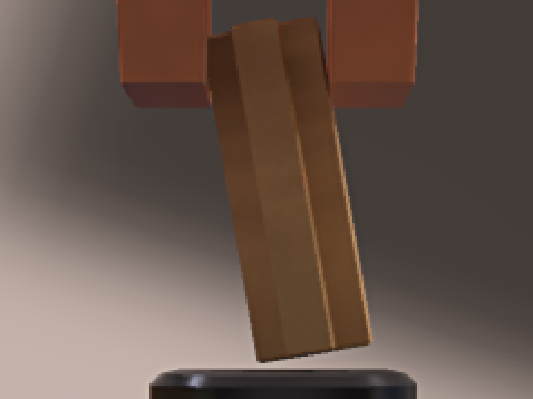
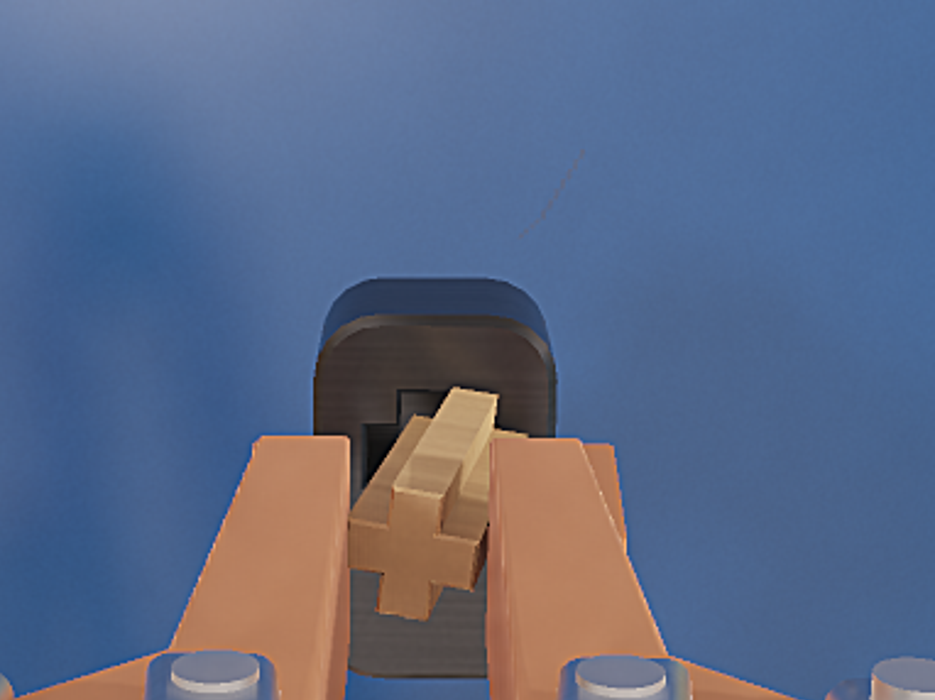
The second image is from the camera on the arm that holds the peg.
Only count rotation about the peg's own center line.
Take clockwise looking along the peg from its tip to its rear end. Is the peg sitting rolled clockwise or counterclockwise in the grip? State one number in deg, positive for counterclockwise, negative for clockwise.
7

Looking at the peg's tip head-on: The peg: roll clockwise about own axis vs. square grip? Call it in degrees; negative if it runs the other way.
-7
